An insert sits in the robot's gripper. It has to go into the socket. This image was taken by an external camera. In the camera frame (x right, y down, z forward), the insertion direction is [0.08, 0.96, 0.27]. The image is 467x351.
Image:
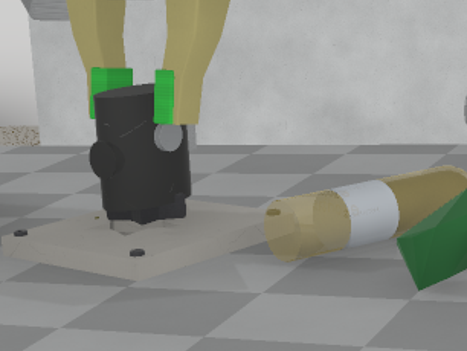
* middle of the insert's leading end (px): (149, 216)
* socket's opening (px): (134, 223)
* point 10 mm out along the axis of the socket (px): (132, 198)
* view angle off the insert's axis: 78 deg
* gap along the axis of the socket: 1.3 mm
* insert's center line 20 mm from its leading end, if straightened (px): (145, 166)
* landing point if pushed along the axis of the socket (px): (149, 219)
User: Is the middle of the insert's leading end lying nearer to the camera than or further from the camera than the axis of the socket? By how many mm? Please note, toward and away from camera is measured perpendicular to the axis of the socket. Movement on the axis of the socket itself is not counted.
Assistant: Can't tell exactly from this view: probably between 0.0 mm and 12.0 mm further. A closer look or another angle would help.
